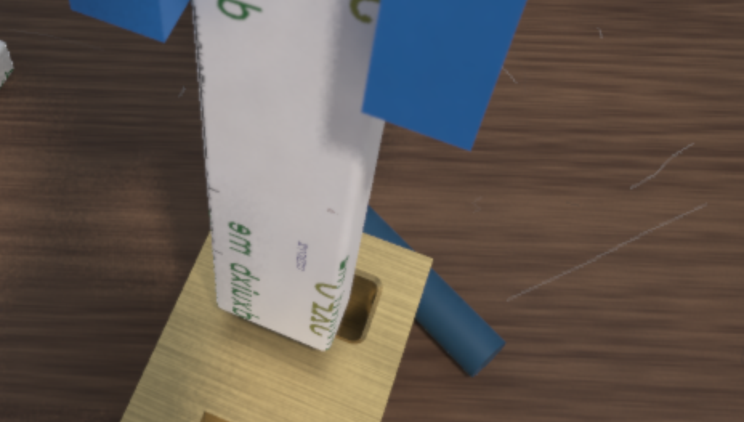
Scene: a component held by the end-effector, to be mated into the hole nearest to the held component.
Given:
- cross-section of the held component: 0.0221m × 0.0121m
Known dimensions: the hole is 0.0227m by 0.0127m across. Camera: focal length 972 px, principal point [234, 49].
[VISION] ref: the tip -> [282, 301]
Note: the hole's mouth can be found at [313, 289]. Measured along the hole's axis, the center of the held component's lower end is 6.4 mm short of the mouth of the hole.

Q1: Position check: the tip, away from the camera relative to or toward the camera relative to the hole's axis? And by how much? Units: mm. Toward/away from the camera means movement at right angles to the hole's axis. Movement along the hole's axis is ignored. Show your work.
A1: Tip at [282, 301], hole at [313, 289]
Gap along the axis ≈ 6.4 mm
Pushed straight in, it lands at [281, 314]
Its miss has a component of 28.5 px toward the camera
Scale that way ≈ 5.05 px/mm
Offset = 28.5 / 5.05 = 5.6 mm
So: toward, 5.6 mm

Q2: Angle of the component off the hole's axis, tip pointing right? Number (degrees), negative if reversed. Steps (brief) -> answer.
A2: Tip at [282, 301]
50 mm back along its center line: [290, 167]
If it were straight, that would be at [292, 172]
The difference has a component of 2.0 px left
At about 7.05 px/mm, that's 2.0 / 7.05 = 0.3 mm
Its top leans asin(0.3 / 50) = 0° that way
So: 0

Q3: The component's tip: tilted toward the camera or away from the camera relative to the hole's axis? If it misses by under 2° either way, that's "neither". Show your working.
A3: Tip at [282, 301]
50 mm back along its center line: [290, 167]
If it were straight, that would be at [292, 172]
The difference has a component of 4.9 px away from the camera
At about 6.23 px/mm, that's 4.9 / 6.23 = 0.8 mm
Its top leans asin(0.8 / 50) = 1° that way, so its tip points toward the camera
So: neither

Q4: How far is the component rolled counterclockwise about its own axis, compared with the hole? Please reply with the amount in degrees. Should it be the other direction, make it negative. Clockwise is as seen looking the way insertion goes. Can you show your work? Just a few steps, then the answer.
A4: Across its tip, its midline runs from [233, 281] to [333, 322]
Matched to the hole, that would run from [233, 282] to [333, 321]
So it's rolled about 1° clockwise
So: -1
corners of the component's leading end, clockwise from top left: [244, 259], [342, 298], [323, 346], [223, 304]
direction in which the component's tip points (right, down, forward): [0.02, 0.59, 0.81]
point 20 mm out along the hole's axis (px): [319, 246]
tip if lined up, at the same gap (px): [315, 276]
